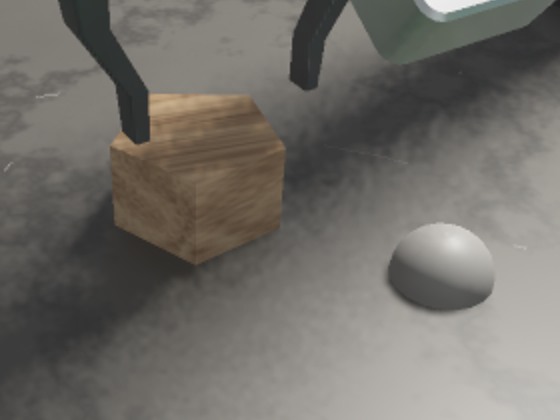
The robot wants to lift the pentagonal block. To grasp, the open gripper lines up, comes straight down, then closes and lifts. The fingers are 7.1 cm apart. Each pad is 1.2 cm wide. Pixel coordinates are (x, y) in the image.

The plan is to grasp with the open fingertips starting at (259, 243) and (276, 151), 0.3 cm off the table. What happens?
It slips out as the fingers close.
